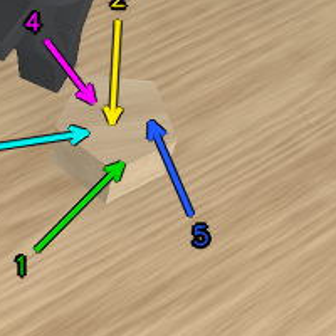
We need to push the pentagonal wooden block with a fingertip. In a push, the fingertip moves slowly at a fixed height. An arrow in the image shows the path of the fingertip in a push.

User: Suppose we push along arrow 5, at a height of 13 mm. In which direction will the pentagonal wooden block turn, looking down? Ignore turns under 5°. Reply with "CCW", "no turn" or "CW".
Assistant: CCW
